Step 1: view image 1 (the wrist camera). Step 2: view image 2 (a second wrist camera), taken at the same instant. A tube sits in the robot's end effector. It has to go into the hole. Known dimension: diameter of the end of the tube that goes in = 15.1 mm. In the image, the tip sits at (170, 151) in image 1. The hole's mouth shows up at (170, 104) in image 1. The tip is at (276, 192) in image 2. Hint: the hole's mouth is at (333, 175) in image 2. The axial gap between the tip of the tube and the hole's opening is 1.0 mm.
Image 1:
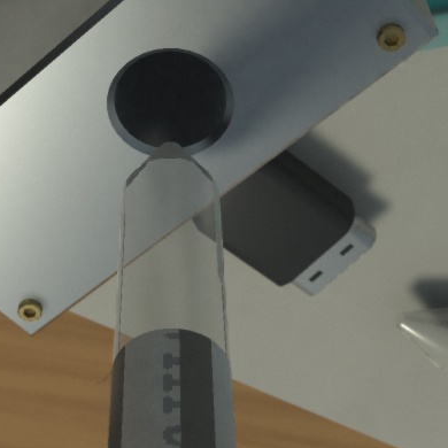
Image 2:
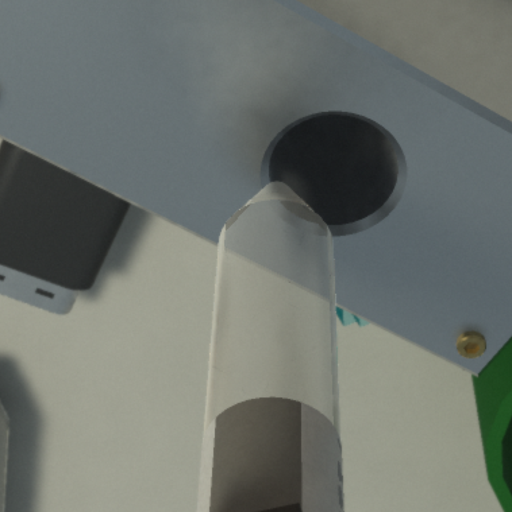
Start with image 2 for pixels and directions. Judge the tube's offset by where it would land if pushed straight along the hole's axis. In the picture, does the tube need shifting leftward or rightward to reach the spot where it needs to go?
It needs shifting rightward.
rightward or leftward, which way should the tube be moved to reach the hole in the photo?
rightward
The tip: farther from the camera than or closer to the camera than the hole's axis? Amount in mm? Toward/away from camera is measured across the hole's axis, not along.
2.1 mm farther
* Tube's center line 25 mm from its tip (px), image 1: (170, 243)
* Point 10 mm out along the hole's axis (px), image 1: (170, 138)
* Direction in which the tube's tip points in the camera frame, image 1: [0.00, -0.57, 0.82]
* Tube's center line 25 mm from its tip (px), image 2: (274, 299)
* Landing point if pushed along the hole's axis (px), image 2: (277, 189)
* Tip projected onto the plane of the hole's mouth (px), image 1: (170, 148)
